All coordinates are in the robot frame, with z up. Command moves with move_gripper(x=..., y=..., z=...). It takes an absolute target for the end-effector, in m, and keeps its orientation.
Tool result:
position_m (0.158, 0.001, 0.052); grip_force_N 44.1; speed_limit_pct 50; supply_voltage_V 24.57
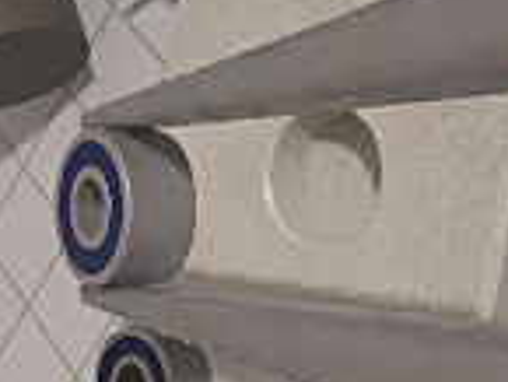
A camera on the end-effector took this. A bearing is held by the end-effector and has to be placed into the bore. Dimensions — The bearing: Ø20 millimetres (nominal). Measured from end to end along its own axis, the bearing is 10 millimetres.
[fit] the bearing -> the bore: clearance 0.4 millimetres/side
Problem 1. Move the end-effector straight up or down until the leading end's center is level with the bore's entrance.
move_gripper(x=0.158, y=0.001, z=0.016)
